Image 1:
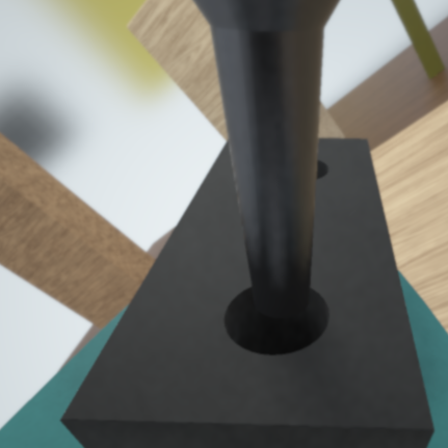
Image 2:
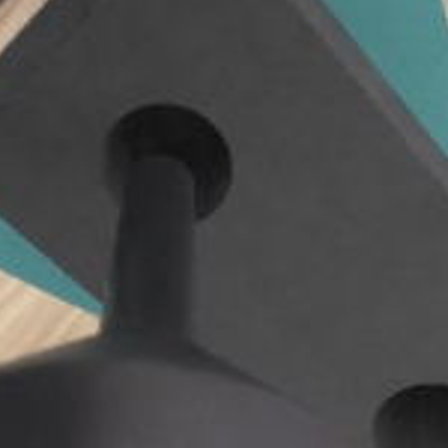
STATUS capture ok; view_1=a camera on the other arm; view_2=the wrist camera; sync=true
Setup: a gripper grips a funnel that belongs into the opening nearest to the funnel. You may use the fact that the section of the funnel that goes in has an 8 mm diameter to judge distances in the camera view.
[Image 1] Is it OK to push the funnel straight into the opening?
Yes. It's lined up and straight, so push it straight in.
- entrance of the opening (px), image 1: (277, 313)
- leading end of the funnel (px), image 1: (282, 298)
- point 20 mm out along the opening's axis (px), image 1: (263, 145)
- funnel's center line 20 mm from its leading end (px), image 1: (272, 112)
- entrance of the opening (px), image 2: (166, 169)
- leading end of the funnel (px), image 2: (160, 187)
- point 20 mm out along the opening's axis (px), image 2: (152, 291)
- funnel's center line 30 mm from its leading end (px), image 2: (141, 402)
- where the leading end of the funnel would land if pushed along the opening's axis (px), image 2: (161, 174)
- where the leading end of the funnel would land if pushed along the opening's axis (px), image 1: (283, 313)
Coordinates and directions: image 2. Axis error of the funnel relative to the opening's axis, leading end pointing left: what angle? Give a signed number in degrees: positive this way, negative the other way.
1
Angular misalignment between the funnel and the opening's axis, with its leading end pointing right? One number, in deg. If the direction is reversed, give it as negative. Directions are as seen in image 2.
-1
